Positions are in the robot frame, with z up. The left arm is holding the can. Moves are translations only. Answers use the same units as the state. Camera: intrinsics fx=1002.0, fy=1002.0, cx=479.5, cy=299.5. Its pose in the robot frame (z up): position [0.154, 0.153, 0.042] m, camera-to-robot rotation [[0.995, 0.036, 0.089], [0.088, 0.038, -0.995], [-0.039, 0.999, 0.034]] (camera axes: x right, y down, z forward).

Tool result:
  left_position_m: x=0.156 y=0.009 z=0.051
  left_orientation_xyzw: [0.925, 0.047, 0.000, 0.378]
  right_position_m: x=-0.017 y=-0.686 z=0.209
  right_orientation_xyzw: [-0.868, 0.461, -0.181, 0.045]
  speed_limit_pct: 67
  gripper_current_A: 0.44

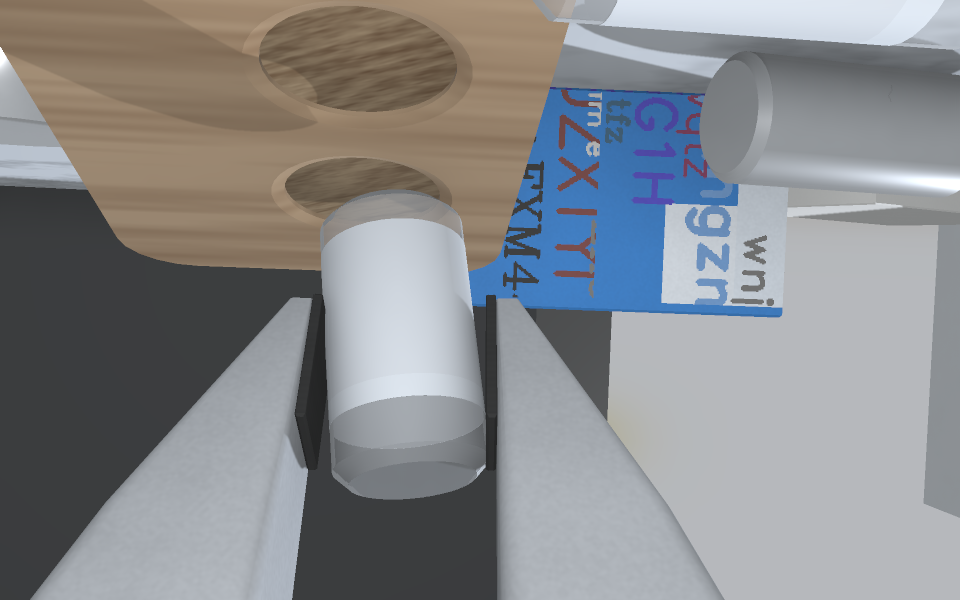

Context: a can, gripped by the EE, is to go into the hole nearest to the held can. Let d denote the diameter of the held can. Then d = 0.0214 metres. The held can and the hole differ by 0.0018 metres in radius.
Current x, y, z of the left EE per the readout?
x=0.156 y=0.009 z=0.051
